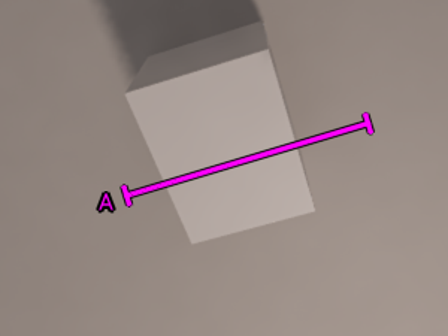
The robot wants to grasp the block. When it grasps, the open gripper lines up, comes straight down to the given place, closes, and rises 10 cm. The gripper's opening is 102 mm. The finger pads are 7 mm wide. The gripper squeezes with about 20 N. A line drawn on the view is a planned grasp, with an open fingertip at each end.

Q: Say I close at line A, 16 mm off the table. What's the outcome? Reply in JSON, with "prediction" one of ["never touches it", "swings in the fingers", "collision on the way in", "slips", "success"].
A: {"prediction": "success"}
